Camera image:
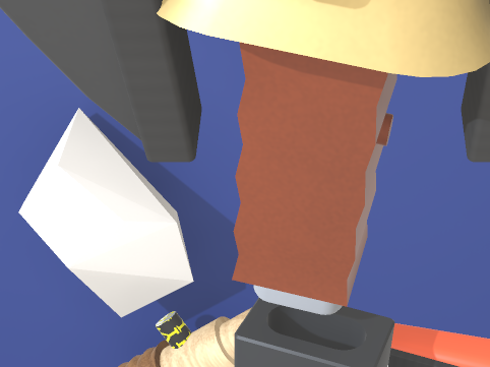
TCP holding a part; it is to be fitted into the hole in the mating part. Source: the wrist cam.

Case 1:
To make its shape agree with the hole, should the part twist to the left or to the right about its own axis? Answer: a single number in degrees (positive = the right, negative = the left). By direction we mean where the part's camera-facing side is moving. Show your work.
Across its tip, its midline runs from (256, 286) to (340, 306)
Matched to the hole, that would run from (258, 283) to (338, 309)
So it's rolled about 6° to the right
Answer: -6
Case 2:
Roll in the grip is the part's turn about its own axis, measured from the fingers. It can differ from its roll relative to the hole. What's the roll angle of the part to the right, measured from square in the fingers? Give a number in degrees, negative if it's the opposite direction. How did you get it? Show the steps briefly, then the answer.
Across its tip, its midline runs from (256, 286) to (340, 306)
Square in the fingers, that would run from (255, 292) to (341, 299)
So it's rolled about 12° to the left
Answer: -12
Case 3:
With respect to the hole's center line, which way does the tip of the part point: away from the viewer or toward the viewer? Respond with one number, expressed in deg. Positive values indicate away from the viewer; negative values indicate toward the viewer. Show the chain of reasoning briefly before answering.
If it were straight, the part would be seen about 52° from end-on
It's seen about 46° from end-on
Its back end leans 52 - 46 = 6° toward the viewer, so its tip points away from the viewer
Answer: +6
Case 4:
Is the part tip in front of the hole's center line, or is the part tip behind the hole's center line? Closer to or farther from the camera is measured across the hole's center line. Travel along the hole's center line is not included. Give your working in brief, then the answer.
Tip at (298, 296), hole at (316, 326)
Gap along the axis ≈ 5.4 mm
Pushed straight in, it lands at (296, 321)
Its miss has a component of 4.2 px away from the viewer
Scale that way ≈ 3.81 px/mm
Offset = 4.2 / 3.81 = 1.1 mm
Answer: Behind
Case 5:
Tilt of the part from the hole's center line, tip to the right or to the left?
Left
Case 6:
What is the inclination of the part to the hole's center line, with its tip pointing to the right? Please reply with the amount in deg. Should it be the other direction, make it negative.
-2
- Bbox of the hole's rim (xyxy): [266, 304, 366, 350]
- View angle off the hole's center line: 50 degrees
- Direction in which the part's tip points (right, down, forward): [-0.11, 0.73, 0.67]
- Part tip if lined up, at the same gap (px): (318, 301)
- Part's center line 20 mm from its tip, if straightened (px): (304, 191)
